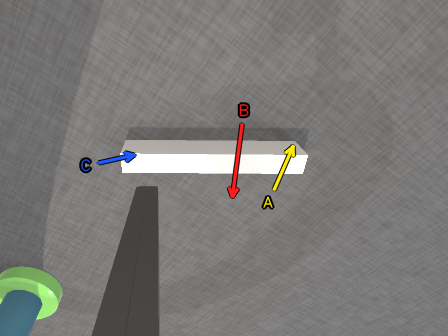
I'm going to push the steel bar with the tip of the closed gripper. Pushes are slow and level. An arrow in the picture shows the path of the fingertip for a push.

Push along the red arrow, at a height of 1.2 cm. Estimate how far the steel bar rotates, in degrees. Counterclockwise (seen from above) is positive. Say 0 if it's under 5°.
-39
